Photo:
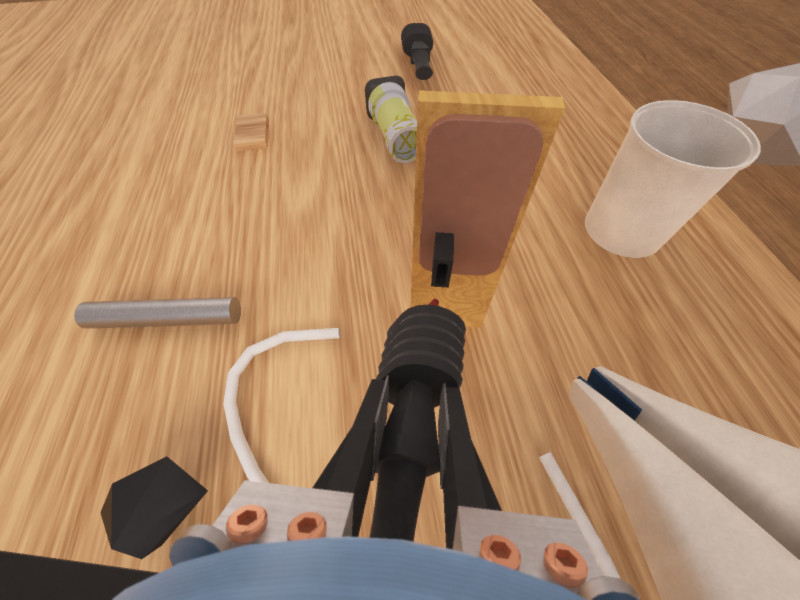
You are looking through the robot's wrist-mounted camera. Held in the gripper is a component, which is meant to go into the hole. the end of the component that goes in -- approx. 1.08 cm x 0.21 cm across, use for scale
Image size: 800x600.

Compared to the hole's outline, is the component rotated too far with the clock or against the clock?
with
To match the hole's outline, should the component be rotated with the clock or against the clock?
against
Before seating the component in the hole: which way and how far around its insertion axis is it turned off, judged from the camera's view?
clockwise 26°
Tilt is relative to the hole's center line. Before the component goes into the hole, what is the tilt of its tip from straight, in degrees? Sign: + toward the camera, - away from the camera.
-10°
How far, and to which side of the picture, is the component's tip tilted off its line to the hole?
4° to the right
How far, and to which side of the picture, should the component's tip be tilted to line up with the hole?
4° to the left
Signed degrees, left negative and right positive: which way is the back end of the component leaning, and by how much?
-4°
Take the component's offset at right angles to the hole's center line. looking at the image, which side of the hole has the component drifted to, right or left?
left
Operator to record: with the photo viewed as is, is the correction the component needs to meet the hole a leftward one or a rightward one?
Rightward
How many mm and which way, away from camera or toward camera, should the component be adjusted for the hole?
3.9 mm toward the camera.
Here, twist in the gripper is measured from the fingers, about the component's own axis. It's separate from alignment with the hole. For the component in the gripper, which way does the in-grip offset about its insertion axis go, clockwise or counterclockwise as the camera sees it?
clockwise
